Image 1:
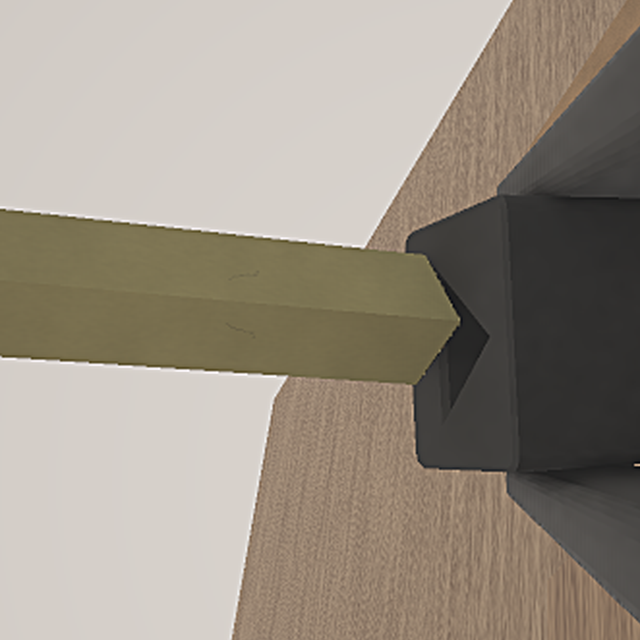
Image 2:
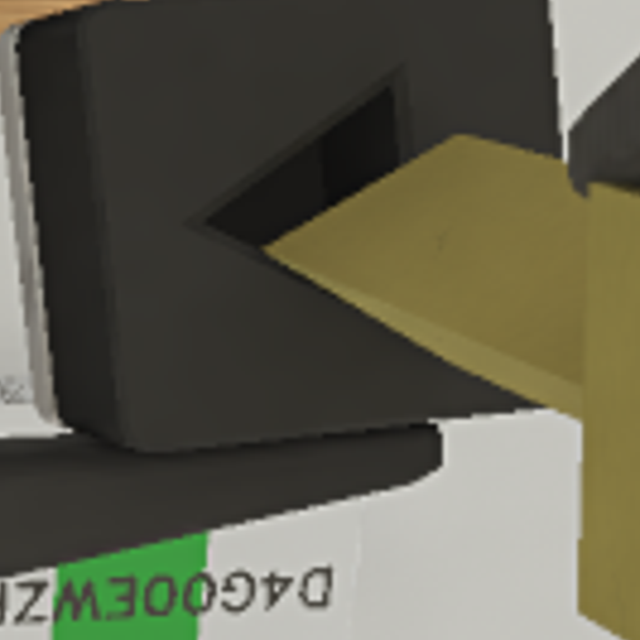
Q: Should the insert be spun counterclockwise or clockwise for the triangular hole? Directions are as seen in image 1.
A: Counterclockwise
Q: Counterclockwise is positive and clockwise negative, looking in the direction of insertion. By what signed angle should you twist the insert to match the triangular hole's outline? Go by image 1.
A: +5°
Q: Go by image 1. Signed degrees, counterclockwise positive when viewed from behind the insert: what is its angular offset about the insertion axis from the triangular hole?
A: -5
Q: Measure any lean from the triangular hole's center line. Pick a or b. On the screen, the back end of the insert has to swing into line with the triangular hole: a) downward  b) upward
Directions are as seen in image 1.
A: a
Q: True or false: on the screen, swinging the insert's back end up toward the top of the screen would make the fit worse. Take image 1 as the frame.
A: True
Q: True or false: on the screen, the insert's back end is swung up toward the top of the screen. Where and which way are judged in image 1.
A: True
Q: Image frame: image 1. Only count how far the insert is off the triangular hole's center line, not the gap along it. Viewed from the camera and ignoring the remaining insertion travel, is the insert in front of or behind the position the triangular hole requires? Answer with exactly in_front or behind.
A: behind
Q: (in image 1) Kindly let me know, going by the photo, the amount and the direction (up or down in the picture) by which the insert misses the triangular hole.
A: Up, 2.0 mm
